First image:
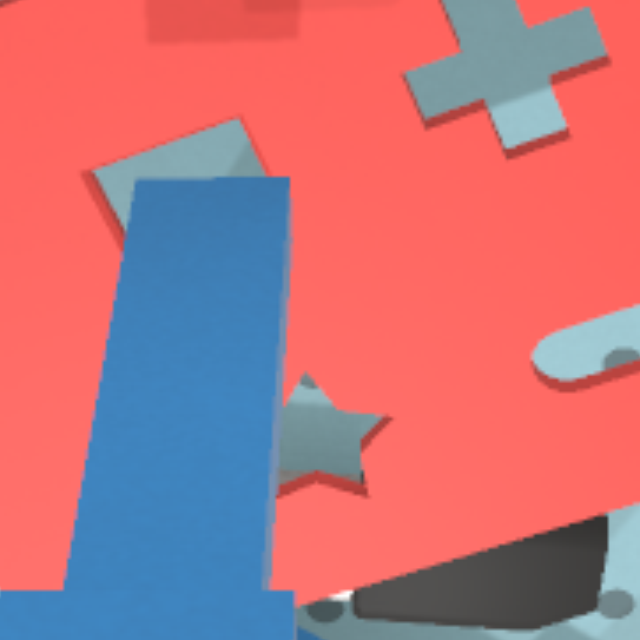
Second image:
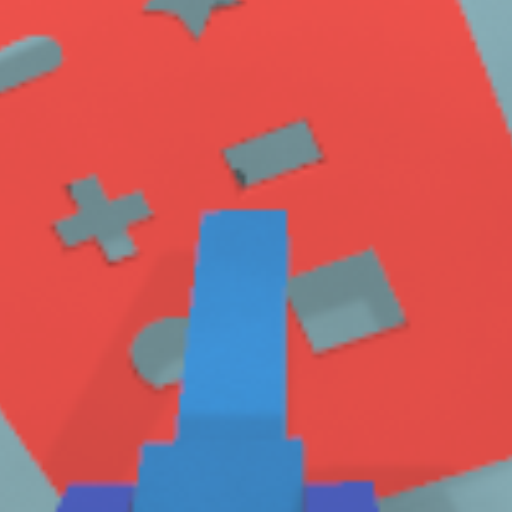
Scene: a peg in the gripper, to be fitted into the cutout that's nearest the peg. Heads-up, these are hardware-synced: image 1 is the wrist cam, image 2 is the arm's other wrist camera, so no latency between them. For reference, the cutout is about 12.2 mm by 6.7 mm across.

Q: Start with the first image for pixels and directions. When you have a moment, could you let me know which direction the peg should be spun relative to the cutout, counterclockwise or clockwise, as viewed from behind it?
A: Counterclockwise
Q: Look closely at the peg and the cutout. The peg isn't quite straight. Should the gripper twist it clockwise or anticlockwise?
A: anticlockwise
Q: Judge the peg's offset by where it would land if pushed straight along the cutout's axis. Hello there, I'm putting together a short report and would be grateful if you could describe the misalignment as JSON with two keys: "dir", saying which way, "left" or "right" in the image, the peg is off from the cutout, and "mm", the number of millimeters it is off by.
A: {"dir": "right", "mm": 3}
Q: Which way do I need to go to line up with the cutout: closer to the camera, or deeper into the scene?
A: Deeper into the scene.
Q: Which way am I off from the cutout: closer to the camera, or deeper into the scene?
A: Closer to the camera.
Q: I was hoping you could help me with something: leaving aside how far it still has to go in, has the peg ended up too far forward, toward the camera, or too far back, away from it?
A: forward
